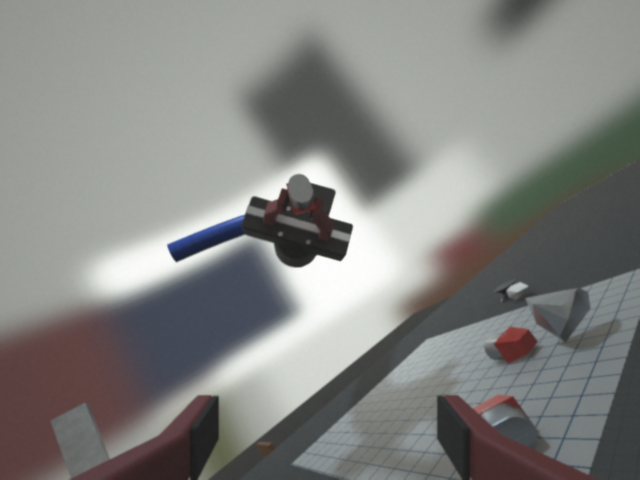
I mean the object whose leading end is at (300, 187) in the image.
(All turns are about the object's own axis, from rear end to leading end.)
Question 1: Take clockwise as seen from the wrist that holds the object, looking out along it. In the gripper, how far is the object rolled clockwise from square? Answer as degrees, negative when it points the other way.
30

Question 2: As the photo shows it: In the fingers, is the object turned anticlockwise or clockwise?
Anticlockwise
